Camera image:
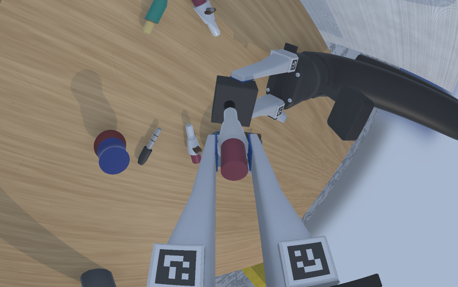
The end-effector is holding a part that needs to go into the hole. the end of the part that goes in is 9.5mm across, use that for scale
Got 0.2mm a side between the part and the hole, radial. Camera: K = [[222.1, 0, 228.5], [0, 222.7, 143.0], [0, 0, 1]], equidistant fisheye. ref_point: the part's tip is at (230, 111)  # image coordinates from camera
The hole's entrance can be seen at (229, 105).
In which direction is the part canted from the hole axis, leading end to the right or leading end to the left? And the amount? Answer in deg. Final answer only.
0.0°

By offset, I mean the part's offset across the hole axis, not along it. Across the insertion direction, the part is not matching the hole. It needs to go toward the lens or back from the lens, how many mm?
Back from the lens, 5.4 mm.

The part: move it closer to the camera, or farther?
Farther
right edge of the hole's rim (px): (235, 105)
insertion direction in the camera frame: [-0.03, -0.60, 0.80]
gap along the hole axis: 20.0 mm
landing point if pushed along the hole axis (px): (229, 99)
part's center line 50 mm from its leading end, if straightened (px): (233, 155)
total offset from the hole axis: 5.4 mm
